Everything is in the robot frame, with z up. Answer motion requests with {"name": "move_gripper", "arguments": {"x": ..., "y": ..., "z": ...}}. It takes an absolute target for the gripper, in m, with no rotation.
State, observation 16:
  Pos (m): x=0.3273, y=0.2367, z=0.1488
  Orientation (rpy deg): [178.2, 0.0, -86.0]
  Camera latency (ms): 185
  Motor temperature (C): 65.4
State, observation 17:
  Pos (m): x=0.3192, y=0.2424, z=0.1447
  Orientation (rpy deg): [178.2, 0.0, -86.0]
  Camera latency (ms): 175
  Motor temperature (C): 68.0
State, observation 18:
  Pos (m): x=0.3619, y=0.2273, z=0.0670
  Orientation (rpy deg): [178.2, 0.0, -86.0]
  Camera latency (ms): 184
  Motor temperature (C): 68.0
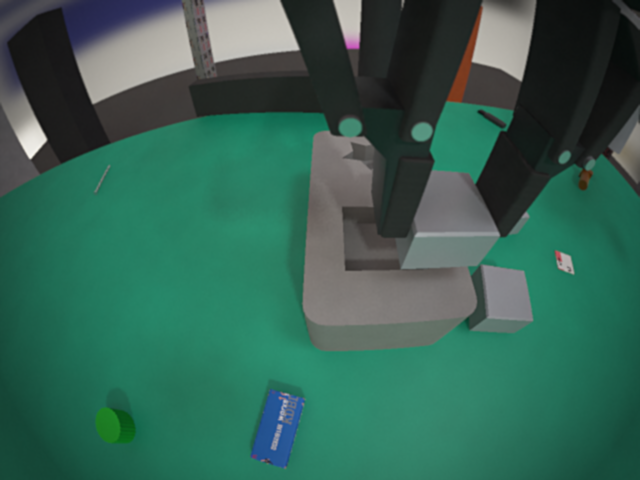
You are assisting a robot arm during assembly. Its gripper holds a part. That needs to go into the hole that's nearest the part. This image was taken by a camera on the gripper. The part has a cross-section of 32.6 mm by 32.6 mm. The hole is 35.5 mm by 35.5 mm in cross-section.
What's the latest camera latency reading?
184 ms
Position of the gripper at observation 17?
x=0.3192, y=0.2424, z=0.1447
